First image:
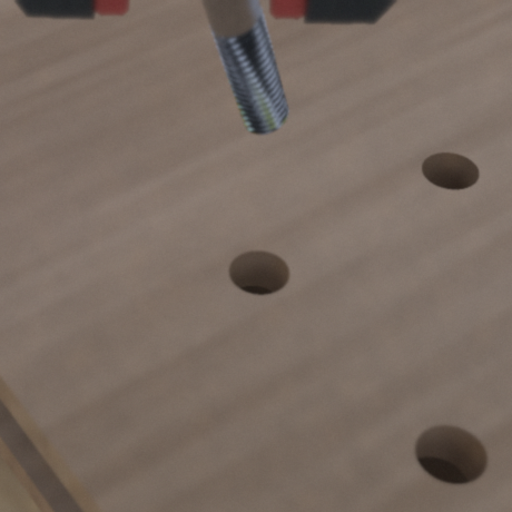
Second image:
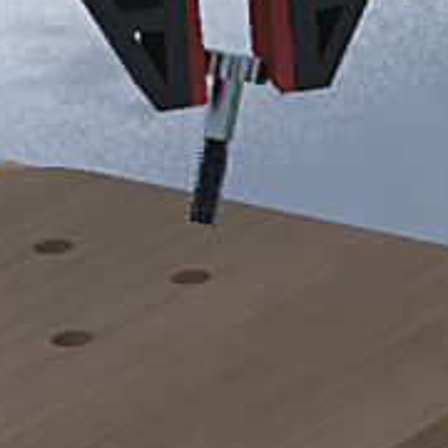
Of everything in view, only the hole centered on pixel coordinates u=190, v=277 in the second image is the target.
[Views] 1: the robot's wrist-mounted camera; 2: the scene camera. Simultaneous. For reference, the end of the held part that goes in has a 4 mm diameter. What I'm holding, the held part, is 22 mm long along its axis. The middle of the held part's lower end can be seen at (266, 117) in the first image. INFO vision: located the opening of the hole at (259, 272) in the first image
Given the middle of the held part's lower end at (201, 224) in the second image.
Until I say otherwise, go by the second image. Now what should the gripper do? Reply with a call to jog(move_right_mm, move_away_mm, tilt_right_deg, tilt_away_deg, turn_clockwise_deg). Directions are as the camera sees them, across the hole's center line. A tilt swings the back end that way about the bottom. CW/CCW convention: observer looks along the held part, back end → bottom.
jog(-1.9, 7.9, -16, -15, 0)
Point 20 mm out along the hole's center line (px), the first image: (290, 72)
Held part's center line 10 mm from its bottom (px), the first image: (239, 28)
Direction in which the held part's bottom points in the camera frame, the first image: [0.36, 0.37, 0.85]
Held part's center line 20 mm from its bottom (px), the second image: (230, 69)
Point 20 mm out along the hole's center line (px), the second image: (177, 131)
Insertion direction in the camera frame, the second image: [0.05, 0.93, 0.36]
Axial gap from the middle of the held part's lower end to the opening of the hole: 10.1 mm
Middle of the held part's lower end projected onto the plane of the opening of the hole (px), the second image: (207, 298)
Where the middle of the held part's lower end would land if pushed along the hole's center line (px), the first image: (253, 208)
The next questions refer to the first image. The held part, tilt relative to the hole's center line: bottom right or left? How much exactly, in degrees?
Right, 17°
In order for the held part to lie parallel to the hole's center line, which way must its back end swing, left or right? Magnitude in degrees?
Right, 17°
